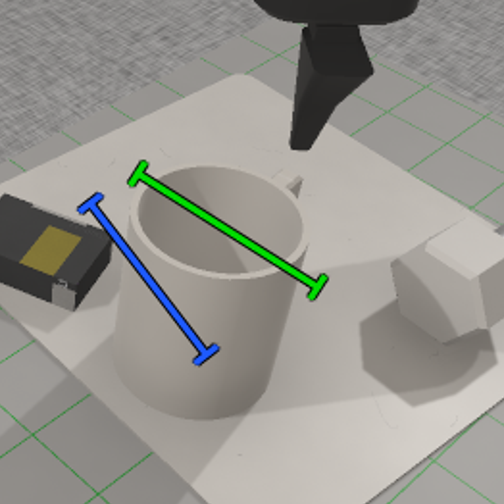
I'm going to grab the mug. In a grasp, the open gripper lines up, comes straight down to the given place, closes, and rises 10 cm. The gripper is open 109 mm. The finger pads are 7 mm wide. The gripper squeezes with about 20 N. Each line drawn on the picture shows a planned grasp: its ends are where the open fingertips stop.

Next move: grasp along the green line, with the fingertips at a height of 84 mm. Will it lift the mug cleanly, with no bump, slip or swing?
Yes.
